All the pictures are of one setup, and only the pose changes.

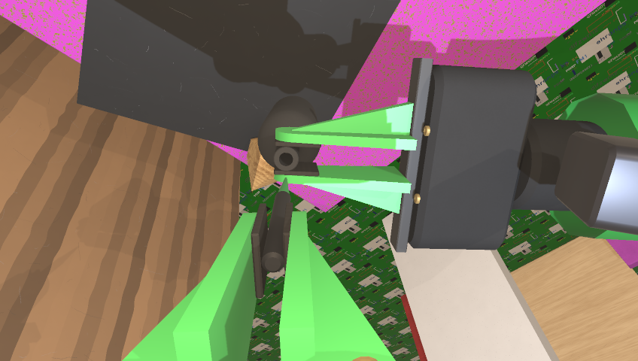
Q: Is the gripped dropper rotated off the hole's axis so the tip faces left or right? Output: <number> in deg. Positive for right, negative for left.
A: 0
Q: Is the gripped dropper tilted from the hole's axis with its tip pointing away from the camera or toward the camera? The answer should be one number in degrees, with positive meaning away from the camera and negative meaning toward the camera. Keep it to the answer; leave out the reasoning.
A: 0
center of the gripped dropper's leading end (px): (285, 178)
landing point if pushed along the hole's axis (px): (286, 172)

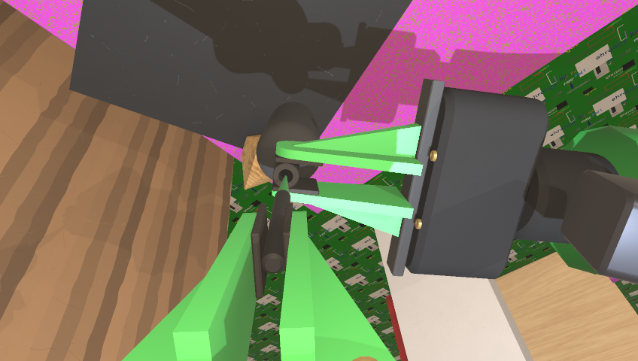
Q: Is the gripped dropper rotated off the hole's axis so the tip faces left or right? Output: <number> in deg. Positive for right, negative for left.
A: 0
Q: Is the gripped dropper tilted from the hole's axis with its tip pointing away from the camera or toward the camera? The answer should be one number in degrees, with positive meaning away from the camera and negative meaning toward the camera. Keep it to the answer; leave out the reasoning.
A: 0
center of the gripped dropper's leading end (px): (285, 176)
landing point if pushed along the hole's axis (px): (285, 176)

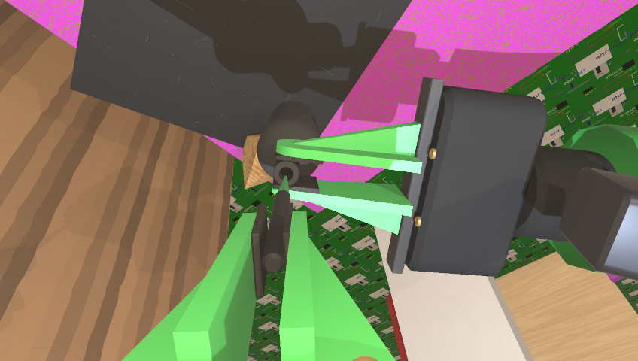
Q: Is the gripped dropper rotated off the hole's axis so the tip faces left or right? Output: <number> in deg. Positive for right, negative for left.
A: 0
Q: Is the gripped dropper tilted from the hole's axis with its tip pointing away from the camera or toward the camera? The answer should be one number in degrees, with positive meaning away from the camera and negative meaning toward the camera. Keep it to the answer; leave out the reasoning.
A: 0
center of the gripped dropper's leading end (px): (285, 176)
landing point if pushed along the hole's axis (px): (286, 175)
